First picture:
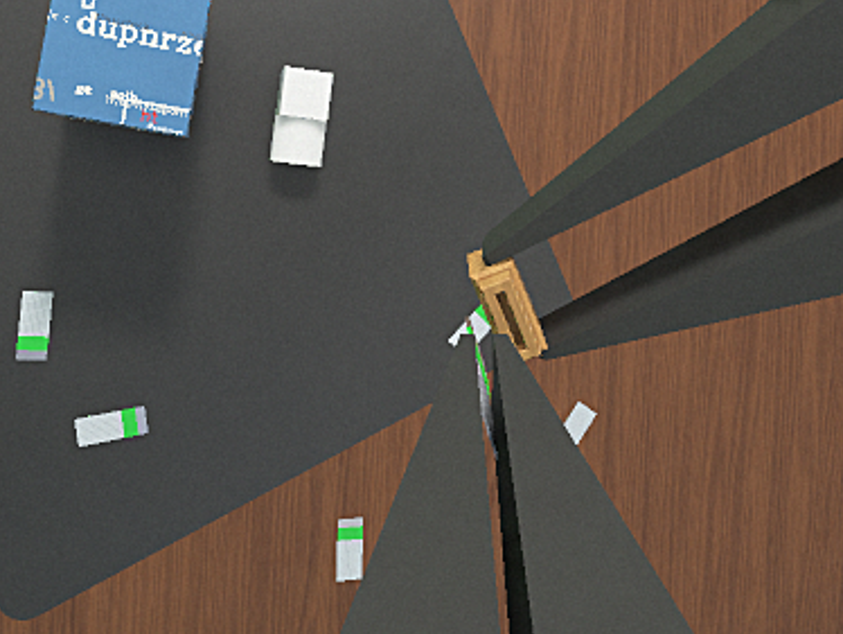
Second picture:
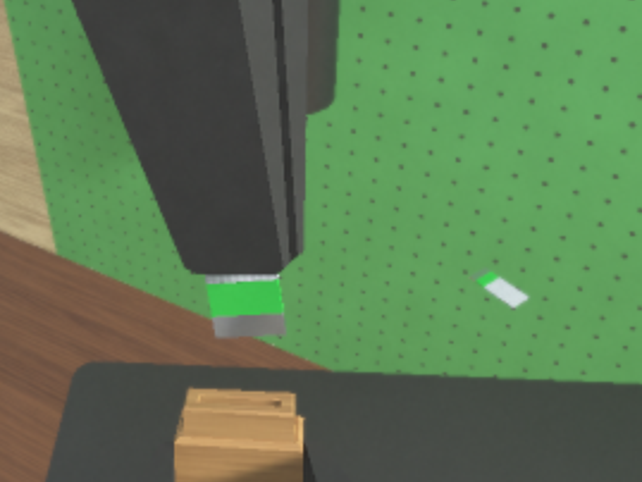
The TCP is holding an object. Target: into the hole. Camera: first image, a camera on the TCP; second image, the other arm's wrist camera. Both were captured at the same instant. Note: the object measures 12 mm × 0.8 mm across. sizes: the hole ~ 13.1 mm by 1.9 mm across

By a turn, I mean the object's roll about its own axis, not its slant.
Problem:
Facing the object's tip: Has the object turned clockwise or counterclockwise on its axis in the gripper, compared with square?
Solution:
clockwise
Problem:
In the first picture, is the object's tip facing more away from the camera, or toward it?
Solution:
away
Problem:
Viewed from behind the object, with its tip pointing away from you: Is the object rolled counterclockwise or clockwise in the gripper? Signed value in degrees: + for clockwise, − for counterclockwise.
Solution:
-15.9
